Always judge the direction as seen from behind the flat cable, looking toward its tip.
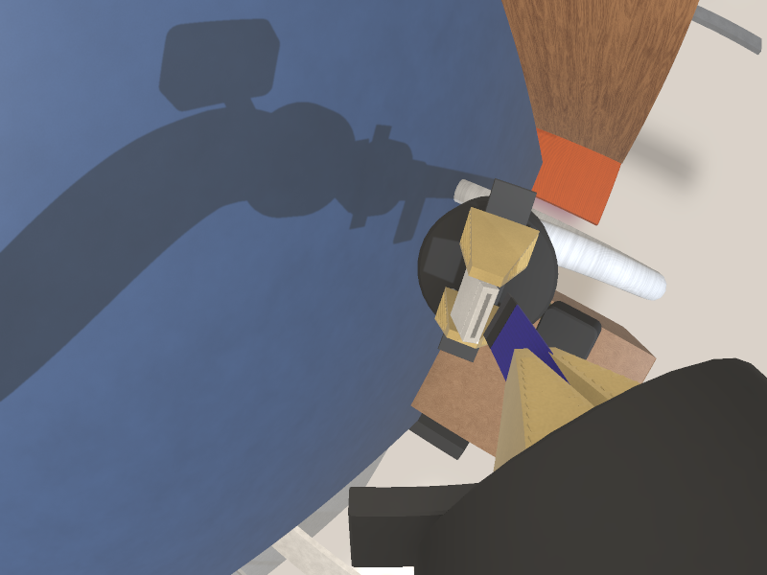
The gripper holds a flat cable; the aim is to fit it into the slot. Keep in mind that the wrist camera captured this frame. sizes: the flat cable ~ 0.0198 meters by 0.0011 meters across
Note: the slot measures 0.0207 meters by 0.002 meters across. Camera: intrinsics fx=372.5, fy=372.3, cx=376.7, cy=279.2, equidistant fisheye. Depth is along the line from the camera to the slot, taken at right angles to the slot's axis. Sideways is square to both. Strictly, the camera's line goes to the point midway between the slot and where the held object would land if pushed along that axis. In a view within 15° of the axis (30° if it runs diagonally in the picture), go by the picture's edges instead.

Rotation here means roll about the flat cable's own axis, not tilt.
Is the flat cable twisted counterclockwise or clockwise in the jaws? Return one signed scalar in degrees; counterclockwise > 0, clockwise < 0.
-20.5
